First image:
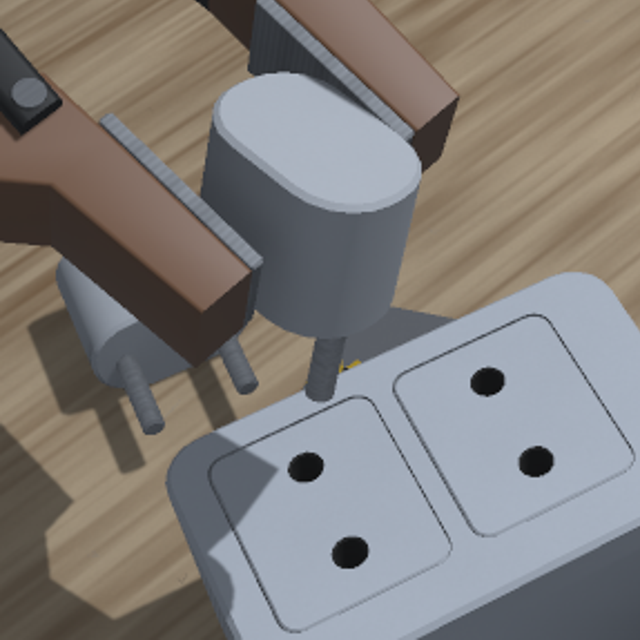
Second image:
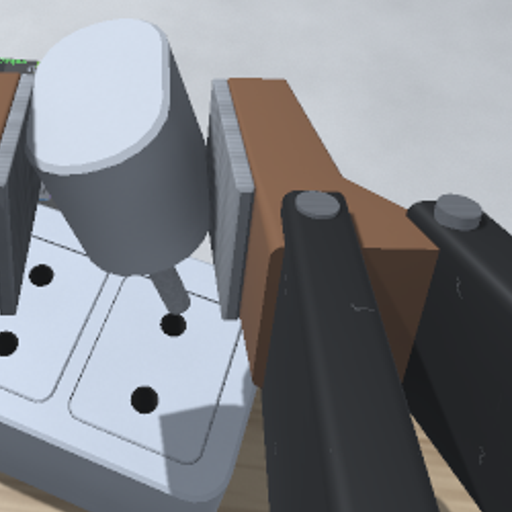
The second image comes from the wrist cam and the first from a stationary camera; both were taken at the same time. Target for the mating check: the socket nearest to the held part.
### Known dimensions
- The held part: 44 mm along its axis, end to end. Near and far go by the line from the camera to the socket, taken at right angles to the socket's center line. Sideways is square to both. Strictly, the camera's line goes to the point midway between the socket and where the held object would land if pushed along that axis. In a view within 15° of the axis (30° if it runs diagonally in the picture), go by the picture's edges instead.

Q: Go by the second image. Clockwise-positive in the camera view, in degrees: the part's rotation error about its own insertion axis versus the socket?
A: -21°

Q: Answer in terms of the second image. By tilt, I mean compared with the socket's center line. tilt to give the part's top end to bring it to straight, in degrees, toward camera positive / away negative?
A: +3°

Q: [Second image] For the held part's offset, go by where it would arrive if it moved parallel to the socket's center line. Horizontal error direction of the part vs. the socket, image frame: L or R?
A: R

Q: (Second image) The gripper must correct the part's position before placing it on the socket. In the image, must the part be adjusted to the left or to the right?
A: To the left

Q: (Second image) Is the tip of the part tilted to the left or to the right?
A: The tip is tilted to the right.
